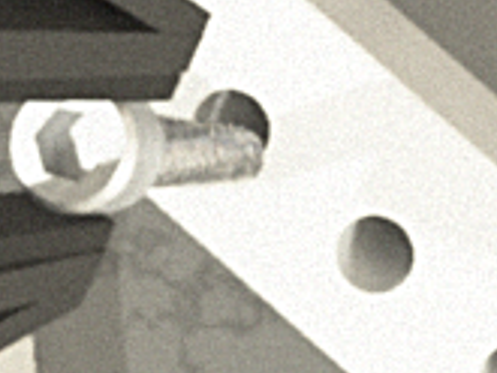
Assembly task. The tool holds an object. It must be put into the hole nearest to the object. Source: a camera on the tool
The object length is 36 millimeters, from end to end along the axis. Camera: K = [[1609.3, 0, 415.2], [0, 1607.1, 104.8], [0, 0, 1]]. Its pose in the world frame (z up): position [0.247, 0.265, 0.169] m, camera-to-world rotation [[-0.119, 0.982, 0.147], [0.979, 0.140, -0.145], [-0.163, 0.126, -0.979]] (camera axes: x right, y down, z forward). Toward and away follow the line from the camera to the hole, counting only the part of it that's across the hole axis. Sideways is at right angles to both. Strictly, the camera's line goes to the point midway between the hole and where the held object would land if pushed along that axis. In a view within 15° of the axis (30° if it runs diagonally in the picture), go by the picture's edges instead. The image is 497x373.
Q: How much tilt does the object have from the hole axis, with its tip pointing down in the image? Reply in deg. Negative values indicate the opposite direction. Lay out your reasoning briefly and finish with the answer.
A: Tip at x=234, y=159
30 mm back along its center line: x=102, y=146
If it were straight, that would be at x=119, y=226
The difference has a component of 77.8 px up in the image
At about 14.1 px/mm, that's 77.8 / 14.1 = 5.5 mm
Its tail end leans asin(5.5 / 30) = 11° that way, so its tip points down in the image
So: 11
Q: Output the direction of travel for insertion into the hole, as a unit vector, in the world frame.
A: [0.00, 0.00, -1.00]
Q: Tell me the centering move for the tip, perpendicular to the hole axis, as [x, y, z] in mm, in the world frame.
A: [-2.2, -1.3, 0.0]
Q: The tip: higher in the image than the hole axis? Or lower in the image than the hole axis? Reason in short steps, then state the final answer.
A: Tip at x=234, y=159, hole at x=231, y=128
Gap along the axis ≈ 2.7 mm
Pushed straight in, it lands at x=242, y=154
Its miss has a component of 28.2 px down in the image
Scale that way ≈ 11.01 px/mm
Offset = 28.2 / 11.01 = 2.6 mm
So: lower
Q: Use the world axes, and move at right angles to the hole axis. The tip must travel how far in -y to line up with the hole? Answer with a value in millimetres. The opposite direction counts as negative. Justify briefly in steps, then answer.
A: Move down in the image ≈ -2.6 mm, along [0.81, 0.59, 0.00]
Move away from the camera ≈ -0.2 mm, along [0.59, -0.81, 0.00]
y: -2.6 × 0.59 + -0.2 × -0.81 = -1.4 mm
So: 1.4
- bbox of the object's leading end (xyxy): [203, 127, 265, 191]
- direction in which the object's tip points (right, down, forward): [0.20, 0.06, 0.98]
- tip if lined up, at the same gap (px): x=222, y=132
